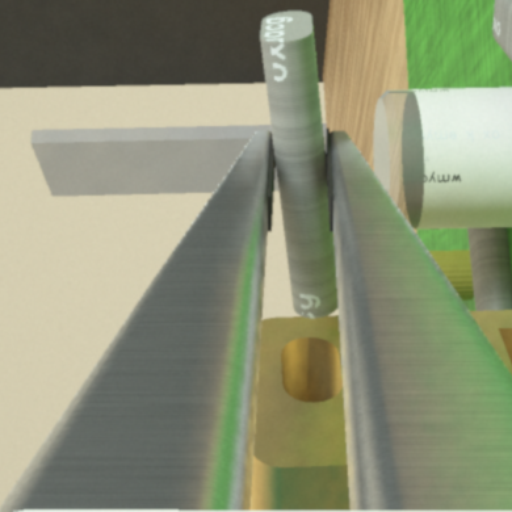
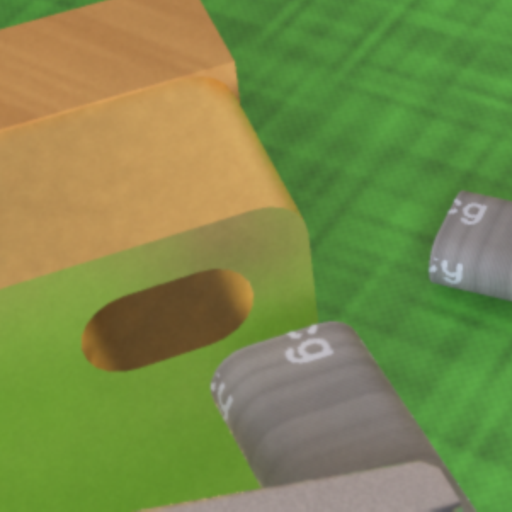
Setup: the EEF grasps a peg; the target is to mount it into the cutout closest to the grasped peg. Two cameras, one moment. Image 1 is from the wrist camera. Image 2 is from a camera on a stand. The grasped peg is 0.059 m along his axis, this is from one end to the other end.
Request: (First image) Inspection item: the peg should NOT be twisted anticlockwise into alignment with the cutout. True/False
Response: False
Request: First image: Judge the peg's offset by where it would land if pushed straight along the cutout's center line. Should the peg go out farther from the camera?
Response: No
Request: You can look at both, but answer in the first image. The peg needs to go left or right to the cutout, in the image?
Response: Left
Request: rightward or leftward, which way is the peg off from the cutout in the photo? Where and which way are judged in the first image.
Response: rightward
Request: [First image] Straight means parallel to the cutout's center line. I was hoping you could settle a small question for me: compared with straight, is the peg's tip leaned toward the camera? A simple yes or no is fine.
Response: Yes
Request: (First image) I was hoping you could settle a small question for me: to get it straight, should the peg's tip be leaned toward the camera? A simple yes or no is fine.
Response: No
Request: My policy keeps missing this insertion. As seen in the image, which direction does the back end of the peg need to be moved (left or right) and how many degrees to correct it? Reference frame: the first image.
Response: Right, 6 degrees
